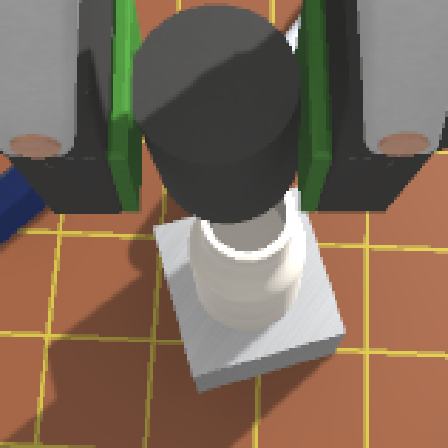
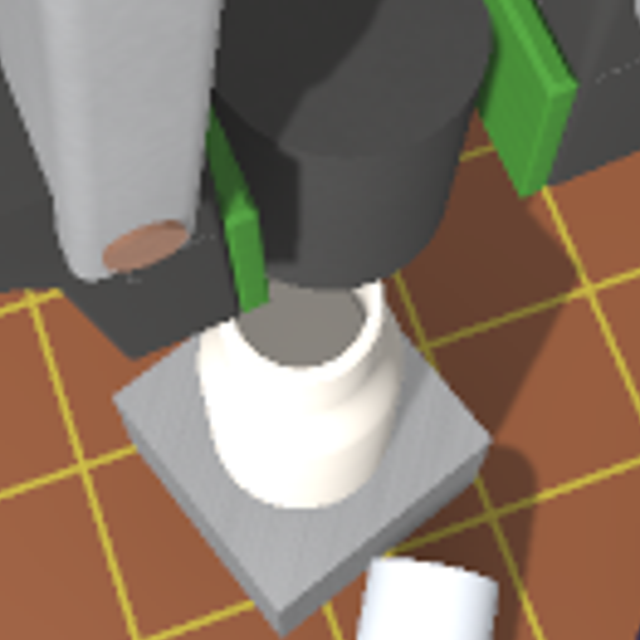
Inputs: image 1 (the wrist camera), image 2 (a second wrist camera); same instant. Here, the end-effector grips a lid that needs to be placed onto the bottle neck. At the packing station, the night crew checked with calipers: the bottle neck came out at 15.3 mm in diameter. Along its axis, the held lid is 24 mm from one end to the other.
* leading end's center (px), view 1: (228, 154)
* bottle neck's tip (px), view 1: (247, 213)
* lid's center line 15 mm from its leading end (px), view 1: (219, 113)
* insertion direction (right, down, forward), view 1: [0.02, 0.35, 0.94]
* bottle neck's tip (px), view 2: (300, 301)
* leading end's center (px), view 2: (327, 175)
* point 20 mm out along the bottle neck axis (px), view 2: (299, 226)
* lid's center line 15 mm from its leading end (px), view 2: (337, 87)
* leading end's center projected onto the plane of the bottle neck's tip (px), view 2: (323, 287)
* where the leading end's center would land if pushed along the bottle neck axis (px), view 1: (231, 215)
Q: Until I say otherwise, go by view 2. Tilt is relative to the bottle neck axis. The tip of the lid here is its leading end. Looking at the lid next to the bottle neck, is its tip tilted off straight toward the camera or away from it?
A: Its tip is tilted off toward the camera.
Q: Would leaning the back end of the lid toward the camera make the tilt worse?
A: No
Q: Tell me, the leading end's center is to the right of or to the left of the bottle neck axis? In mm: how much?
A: 2 mm right
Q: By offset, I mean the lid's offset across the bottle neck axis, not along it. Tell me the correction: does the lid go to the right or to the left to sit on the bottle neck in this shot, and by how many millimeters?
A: To the left, 2 millimeters
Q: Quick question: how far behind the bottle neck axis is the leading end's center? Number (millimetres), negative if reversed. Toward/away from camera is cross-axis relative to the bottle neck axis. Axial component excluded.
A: 1
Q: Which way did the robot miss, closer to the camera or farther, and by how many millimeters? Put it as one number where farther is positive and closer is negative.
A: +1 mm
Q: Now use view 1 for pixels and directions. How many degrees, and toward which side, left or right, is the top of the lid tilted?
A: 3 degrees, left
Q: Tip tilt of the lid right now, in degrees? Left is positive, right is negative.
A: -3°
